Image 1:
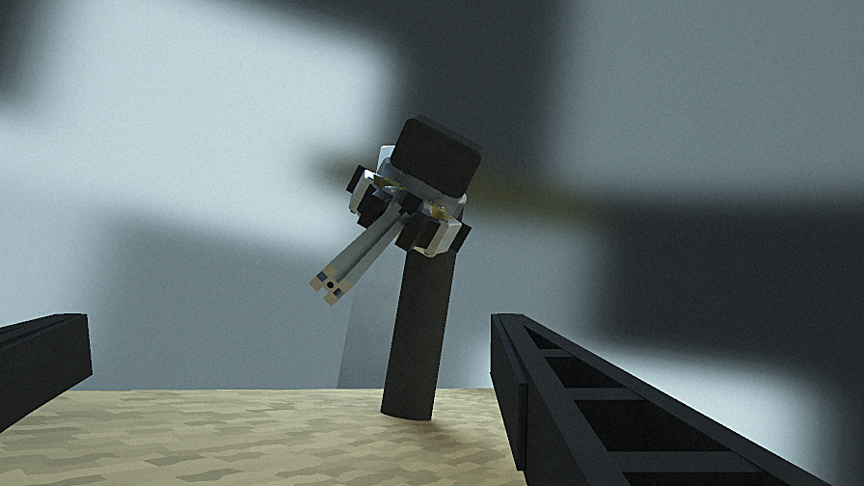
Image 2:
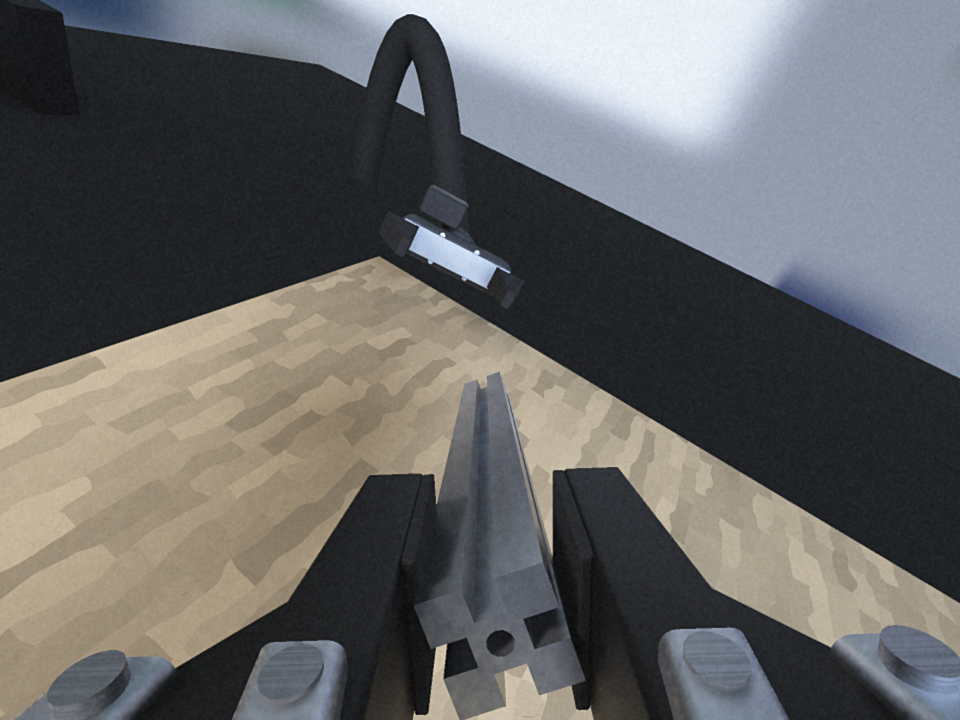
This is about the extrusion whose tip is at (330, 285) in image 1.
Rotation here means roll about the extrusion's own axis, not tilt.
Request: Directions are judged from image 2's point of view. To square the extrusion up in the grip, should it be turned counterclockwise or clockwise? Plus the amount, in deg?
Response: 17.6 degrees clockwise
